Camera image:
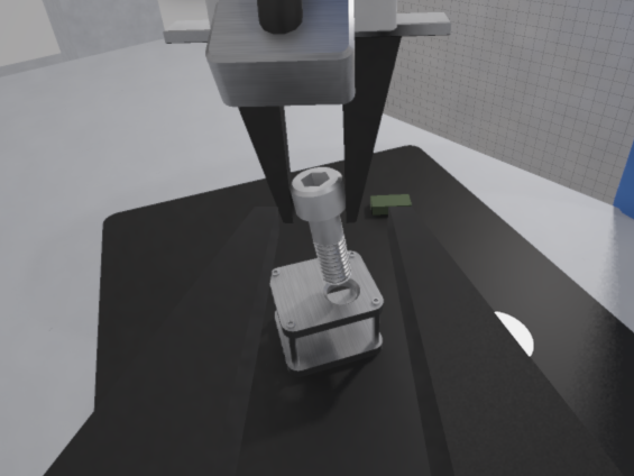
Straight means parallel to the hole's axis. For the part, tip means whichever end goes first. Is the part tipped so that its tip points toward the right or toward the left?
Its tip points toward the right.

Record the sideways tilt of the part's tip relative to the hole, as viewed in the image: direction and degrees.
Right, 8°

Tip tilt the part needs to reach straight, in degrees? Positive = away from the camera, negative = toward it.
+2°

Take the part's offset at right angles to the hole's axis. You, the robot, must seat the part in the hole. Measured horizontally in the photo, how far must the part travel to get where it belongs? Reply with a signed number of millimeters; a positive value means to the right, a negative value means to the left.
+2.5 mm

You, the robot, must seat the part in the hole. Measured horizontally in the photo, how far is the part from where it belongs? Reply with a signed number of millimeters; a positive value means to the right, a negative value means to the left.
-2.5 mm
